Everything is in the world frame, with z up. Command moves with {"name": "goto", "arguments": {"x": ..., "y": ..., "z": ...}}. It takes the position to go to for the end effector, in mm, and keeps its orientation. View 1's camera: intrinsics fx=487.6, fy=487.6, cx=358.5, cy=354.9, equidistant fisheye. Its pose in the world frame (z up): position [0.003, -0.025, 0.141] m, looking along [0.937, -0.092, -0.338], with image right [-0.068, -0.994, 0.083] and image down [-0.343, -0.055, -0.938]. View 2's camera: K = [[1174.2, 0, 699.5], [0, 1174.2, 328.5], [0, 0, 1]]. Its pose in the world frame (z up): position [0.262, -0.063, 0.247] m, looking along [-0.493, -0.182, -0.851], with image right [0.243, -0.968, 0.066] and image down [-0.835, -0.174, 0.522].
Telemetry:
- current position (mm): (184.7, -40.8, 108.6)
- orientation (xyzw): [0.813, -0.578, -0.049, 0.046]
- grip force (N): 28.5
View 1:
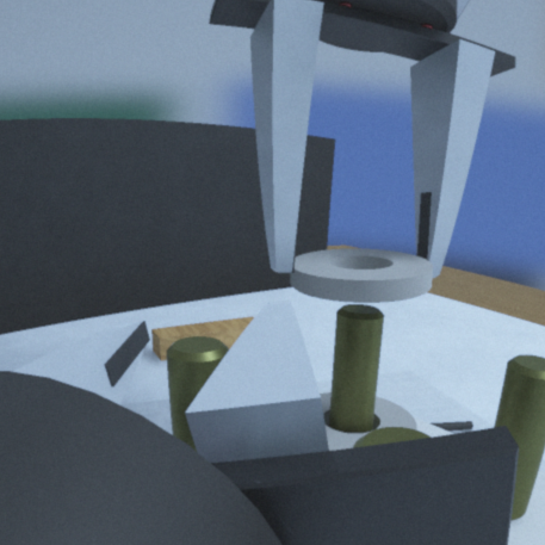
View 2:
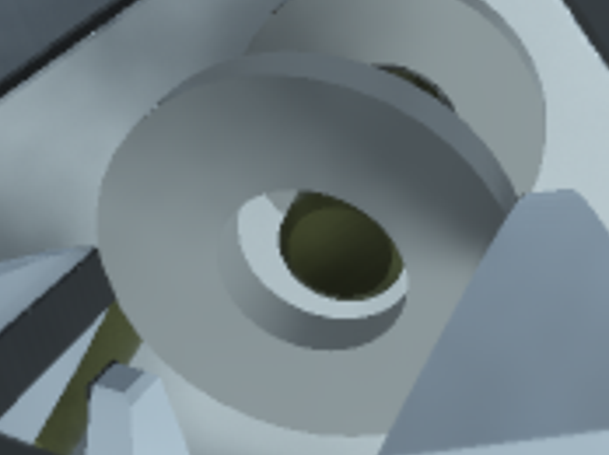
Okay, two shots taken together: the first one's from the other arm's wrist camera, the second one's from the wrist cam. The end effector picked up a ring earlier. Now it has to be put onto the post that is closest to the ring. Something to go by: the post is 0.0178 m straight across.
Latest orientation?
[0.813, -0.578, -0.049, 0.046]
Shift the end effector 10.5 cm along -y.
{"name": "goto", "arguments": {"x": 184.7, "y": -145.8, "z": 108.6}}
